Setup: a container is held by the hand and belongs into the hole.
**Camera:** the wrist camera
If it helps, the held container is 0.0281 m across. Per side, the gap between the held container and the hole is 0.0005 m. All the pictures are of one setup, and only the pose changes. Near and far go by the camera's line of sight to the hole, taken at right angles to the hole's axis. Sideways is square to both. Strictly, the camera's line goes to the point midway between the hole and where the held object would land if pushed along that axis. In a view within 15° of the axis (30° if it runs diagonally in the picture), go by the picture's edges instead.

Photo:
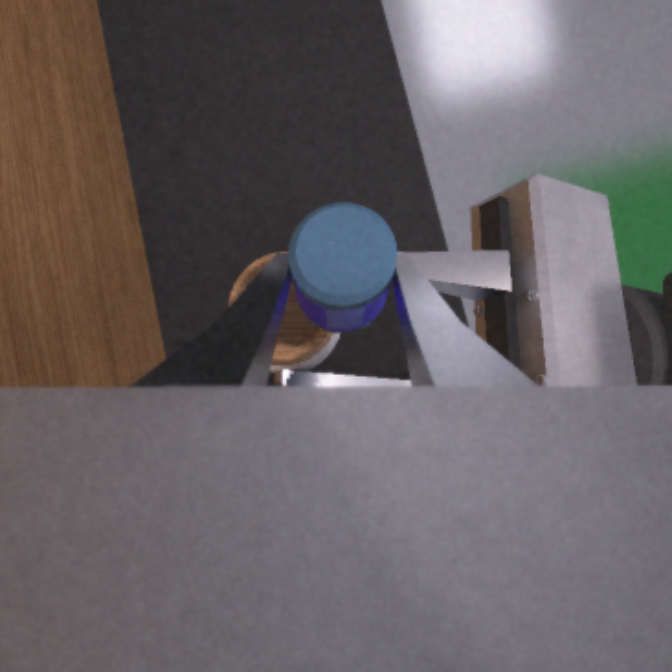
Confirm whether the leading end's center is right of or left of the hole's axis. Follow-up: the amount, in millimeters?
Right, 19.2 mm
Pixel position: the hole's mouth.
(284,303)
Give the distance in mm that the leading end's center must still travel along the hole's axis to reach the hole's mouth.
Can't tell exactly from nearly end-on: roughly 11 to 31 mm. A side view would settle it.

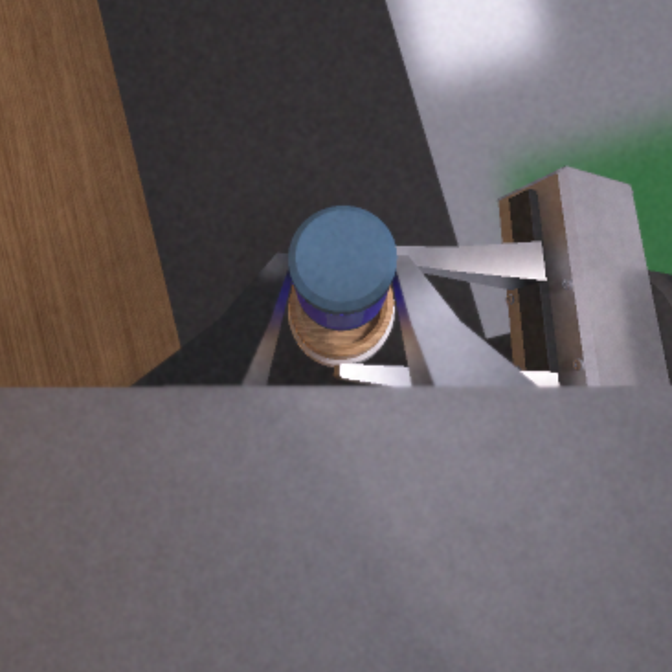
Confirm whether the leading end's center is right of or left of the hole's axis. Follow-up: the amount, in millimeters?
0.0 mm
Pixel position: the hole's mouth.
(341,301)
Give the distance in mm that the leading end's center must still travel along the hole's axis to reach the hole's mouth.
Can't tell exactly from nearly end-on: roughly 18 to 40 mm. A side view would settle it.

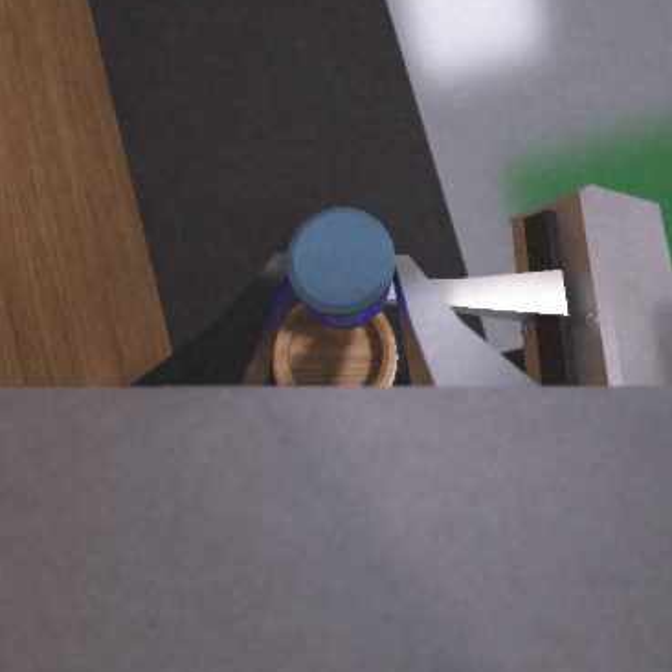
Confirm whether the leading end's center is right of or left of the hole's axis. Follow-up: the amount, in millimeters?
Right, 2.2 mm
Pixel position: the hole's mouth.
(335,351)
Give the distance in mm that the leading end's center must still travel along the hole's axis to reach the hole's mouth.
Can't tell exactly from nearly end-on: roughly 0 to 15 mm. A side view would settle it.

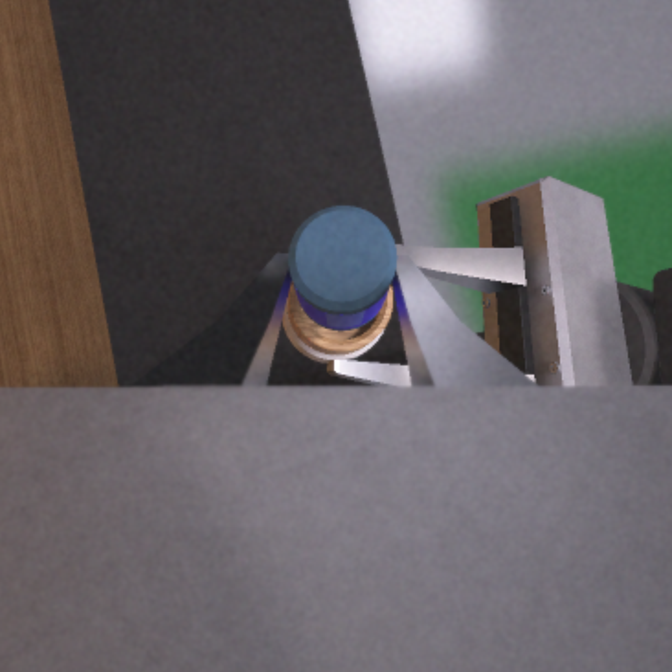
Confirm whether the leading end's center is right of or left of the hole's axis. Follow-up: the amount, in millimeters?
Left, 2.9 mm
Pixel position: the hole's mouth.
(342,296)
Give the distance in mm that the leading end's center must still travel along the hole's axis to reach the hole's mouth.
Can't tell exactly from nearly end-on: roughly 16 to 37 mm. A side view would settle it.

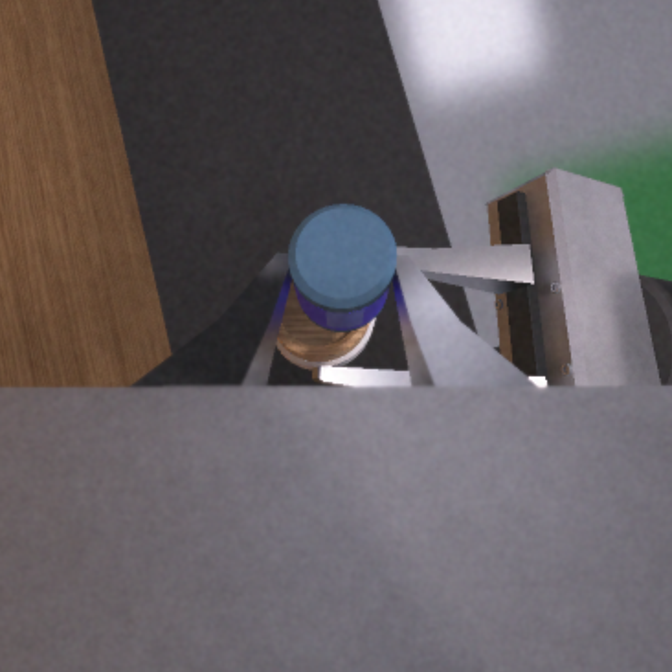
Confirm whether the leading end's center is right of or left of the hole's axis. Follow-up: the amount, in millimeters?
Right, 7.4 mm
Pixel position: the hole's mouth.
(320,301)
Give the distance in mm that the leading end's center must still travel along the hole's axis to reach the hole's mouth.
Can't tell exactly from nearly end-on: roughly 14 to 35 mm. A side view would settle it.

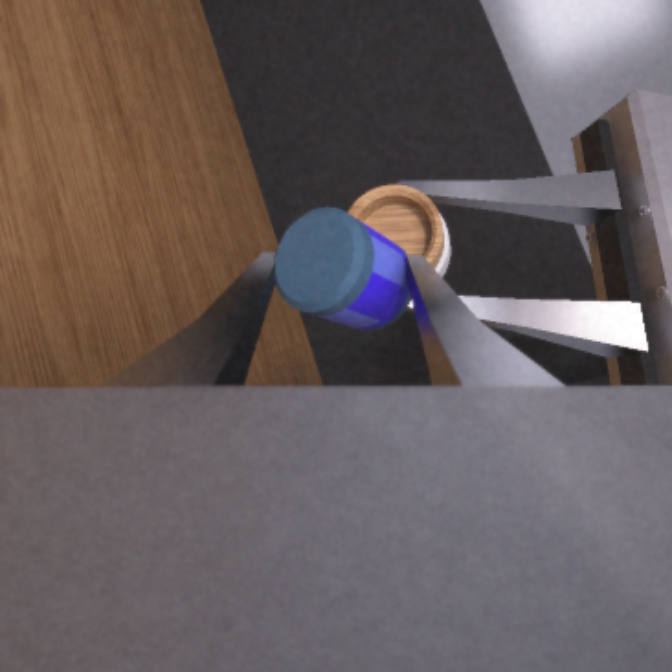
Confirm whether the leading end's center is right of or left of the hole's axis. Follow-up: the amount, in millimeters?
Left, 13.4 mm
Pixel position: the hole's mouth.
(391,230)
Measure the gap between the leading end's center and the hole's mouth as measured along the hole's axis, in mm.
19.7 mm

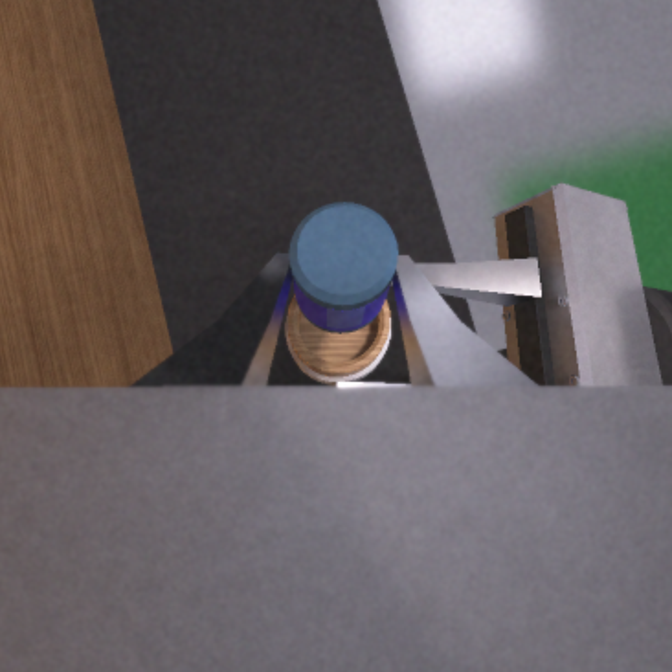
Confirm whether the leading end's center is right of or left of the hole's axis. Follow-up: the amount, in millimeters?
Right, 0.2 mm
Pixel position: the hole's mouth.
(339,319)
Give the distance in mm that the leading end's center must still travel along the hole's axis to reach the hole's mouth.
Can't tell exactly from nearly end-on: roughly 22 to 44 mm. A side view would settle it.

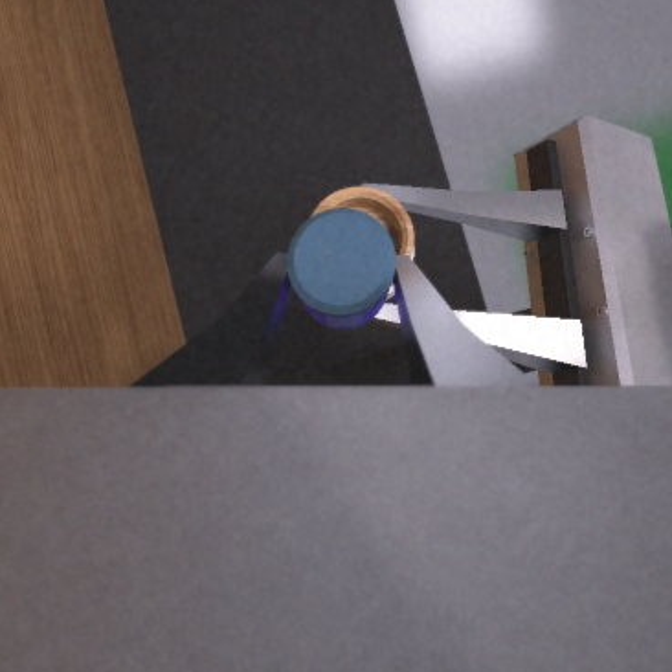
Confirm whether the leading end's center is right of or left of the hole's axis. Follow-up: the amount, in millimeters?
Left, 4.0 mm
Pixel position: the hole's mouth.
(360,235)
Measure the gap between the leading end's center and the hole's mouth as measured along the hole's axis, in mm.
6.9 mm
